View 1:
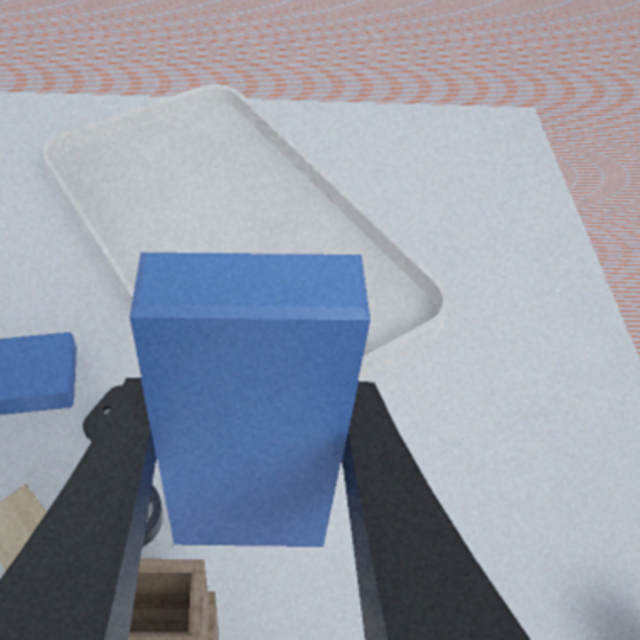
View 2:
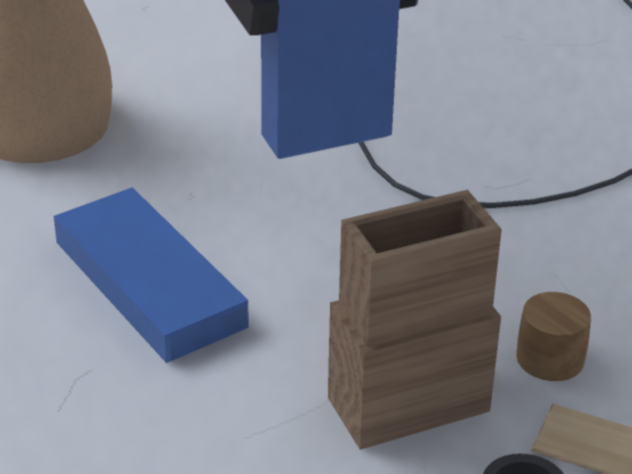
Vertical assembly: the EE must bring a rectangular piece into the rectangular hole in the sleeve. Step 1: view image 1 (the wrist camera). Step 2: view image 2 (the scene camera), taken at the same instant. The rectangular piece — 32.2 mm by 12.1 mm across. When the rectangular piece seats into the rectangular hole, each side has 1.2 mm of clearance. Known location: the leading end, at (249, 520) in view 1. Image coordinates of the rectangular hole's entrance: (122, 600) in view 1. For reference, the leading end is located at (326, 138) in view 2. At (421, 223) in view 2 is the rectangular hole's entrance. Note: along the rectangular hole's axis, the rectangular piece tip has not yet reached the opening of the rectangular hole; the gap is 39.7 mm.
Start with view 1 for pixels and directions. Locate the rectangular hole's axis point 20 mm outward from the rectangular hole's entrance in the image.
(112, 572)
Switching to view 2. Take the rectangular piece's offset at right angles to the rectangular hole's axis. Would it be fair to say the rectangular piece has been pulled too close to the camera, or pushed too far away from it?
pulled
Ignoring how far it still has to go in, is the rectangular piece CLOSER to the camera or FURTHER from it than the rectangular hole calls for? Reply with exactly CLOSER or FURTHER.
CLOSER
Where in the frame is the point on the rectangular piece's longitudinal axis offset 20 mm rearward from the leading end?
(328, 72)
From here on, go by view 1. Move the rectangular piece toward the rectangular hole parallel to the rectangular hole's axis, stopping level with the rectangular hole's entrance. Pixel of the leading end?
(248, 582)
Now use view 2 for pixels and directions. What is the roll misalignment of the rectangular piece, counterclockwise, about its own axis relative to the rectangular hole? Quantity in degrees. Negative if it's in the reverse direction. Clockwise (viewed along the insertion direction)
-1
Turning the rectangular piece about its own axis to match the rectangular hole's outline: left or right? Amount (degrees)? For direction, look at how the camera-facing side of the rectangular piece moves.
1 degree right
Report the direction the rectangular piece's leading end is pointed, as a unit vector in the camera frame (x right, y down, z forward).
[-0.02, 0.80, 0.60]
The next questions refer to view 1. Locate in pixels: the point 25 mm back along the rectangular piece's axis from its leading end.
(249, 468)
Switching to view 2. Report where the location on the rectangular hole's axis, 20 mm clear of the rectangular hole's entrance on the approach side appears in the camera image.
(425, 166)
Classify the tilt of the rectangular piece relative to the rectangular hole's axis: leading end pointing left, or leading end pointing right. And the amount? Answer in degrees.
0 degrees
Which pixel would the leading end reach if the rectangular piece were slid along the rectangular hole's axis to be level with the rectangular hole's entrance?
(324, 257)
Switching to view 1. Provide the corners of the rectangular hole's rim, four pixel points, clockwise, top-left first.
(61, 570), (191, 571), (188, 631), (50, 631)
